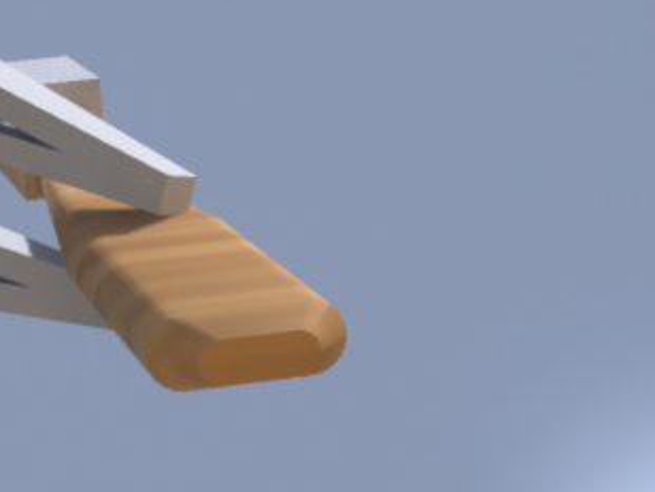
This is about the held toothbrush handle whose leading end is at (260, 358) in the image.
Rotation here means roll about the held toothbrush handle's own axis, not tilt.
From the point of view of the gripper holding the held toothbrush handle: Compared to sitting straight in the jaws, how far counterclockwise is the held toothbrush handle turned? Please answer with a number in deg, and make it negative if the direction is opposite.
-17.8
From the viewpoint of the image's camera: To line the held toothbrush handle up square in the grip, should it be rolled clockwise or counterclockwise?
Clockwise
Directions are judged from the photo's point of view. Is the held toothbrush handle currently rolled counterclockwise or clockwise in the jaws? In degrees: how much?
Counterclockwise, 17.8°
